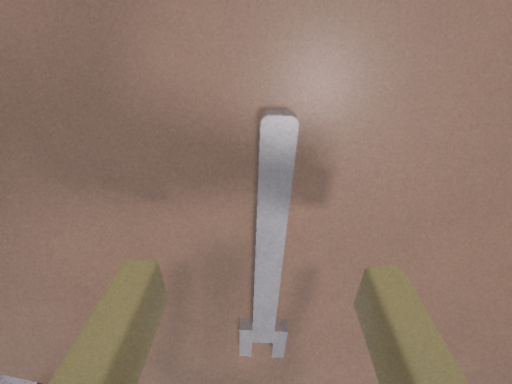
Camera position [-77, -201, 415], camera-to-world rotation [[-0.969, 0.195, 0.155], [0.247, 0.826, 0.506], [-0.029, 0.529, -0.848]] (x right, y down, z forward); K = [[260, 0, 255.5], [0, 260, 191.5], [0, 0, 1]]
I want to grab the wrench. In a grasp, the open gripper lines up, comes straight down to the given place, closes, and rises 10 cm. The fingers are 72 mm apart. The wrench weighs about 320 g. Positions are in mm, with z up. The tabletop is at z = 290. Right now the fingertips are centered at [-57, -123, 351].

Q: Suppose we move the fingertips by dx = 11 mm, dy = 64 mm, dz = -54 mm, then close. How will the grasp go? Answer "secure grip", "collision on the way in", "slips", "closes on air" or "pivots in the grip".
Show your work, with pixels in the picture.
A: Open fingertips: [214, 279] and [320, 282]
Their height above the table: 7 mm
Way in: clear.
The fingers overlap it by 3 mm from their tips.
Width at the pads: 17 mm
Once gripped, the pads press on it head-on.
Weight: about 320 g
Center of mass: [267, 279], 0 mm horizontally from the middle of where it's gripped
The pads can hold that.
Answer: secure grip
